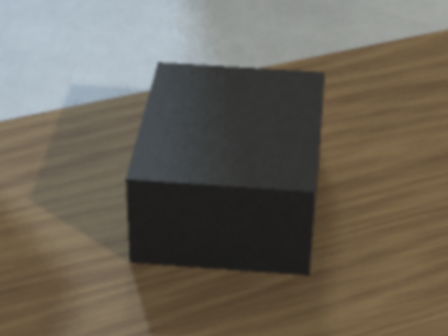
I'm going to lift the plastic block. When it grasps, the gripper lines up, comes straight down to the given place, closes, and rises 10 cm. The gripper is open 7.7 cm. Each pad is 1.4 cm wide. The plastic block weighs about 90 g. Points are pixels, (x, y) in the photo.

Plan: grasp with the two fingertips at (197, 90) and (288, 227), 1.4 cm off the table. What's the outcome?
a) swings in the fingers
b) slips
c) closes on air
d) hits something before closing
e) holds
d
